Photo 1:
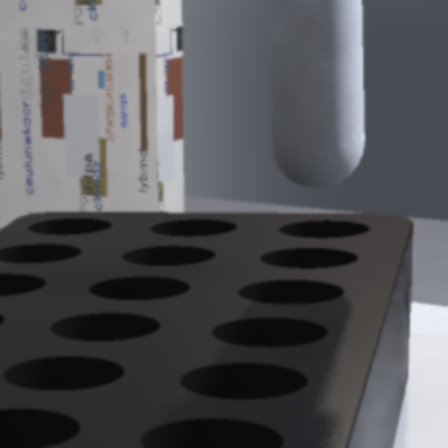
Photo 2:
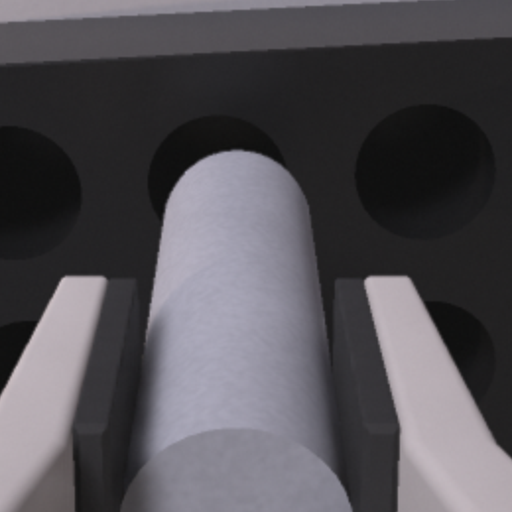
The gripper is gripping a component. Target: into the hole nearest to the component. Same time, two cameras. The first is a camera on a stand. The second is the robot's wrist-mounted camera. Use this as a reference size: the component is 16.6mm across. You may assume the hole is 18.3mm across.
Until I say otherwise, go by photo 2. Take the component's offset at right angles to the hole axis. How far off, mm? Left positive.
-2.5 mm

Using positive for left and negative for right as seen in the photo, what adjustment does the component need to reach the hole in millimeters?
+2.5 mm

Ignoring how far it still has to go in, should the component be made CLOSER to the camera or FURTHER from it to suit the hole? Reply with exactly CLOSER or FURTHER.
FURTHER

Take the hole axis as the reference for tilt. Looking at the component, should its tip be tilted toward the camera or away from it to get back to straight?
away

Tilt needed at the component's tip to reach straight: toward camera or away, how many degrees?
Away, 2°
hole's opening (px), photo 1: [308, 257]
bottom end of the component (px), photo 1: [318, 186]
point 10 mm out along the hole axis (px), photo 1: [309, 205]
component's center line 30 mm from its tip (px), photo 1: [314, 21]
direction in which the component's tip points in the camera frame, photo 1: [0.10, 0.96, 0.28]
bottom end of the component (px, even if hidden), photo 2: [237, 199]
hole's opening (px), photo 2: [218, 183]
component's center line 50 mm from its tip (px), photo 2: [236, 397]
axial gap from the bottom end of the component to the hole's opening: 14.1 mm
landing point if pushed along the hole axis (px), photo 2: [237, 167]
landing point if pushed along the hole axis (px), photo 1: [317, 261]

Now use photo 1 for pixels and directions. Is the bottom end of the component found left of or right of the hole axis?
right
